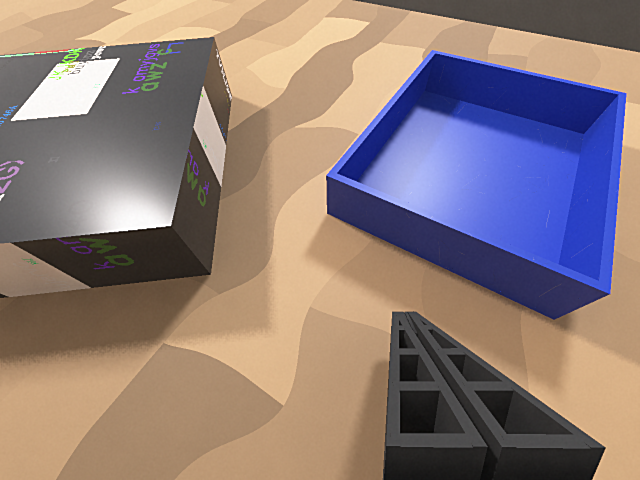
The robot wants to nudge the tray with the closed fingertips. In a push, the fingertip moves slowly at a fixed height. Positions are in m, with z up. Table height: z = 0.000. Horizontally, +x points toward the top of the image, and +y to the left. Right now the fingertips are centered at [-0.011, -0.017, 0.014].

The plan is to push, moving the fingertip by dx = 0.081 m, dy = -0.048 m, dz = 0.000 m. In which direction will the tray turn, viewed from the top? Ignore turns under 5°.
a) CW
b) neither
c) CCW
b

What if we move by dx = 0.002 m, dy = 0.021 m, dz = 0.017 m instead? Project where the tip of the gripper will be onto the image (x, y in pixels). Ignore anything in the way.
[357, 303]

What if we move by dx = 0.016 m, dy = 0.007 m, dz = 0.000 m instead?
[382, 286]
